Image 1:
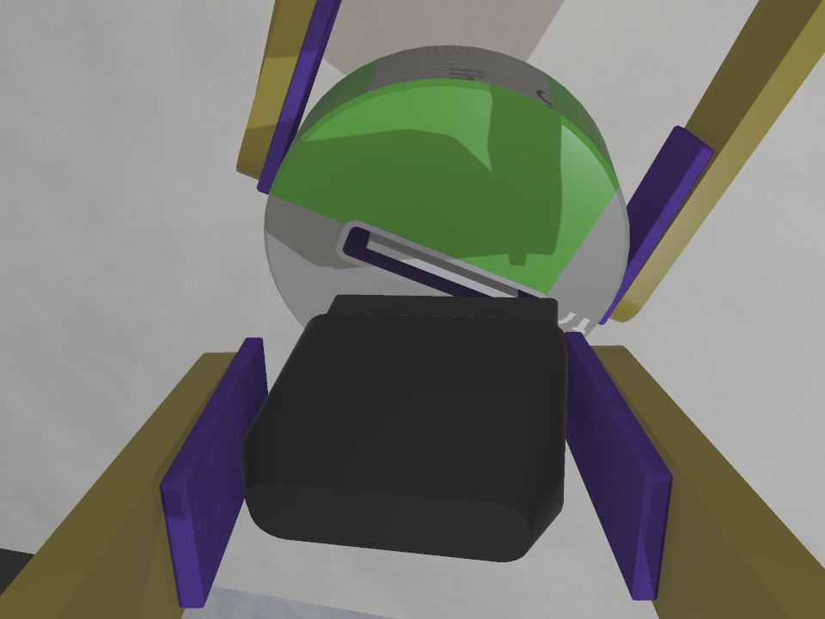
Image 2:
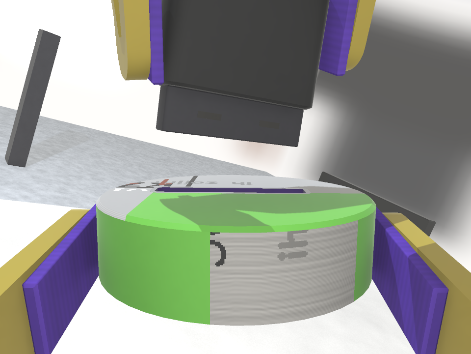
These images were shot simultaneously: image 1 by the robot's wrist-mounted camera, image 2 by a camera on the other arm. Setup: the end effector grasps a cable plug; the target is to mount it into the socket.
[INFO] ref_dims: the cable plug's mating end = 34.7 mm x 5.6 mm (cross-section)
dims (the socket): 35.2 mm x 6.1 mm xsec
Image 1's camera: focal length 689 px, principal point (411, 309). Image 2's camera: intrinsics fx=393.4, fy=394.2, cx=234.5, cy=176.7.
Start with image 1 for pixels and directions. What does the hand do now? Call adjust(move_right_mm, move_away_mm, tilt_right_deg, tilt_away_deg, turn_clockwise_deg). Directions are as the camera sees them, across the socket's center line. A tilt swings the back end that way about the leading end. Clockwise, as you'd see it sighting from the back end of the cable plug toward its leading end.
adjust(-0.5, 2.2, 7, 2, 29)

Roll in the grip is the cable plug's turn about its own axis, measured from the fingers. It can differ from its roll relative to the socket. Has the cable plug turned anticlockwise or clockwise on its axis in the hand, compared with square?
anticlockwise
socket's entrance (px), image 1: (443, 276)
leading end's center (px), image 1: (443, 310)
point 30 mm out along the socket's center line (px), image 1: (433, 403)
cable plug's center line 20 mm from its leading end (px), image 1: (418, 397)
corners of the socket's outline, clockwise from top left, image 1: (352, 224), (543, 299), (526, 323), (340, 252)
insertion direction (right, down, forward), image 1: [0.08, -0.61, 0.79]
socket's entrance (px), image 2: (230, 190)
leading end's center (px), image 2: (232, 138)
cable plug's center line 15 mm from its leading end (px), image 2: (241, 71)
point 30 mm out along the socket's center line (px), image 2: (231, 59)
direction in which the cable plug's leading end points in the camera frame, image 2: [-0.14, 0.98, 0.13]
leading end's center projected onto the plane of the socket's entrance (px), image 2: (231, 191)
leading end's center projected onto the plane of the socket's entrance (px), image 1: (446, 265)

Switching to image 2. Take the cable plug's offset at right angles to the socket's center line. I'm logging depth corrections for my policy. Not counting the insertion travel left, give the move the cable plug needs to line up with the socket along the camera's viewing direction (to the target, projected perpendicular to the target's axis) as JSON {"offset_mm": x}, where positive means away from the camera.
{"offset_mm": 2.2}

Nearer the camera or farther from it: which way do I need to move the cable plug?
Farther from it.

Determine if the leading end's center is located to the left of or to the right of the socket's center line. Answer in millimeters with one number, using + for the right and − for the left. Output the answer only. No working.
+0.3
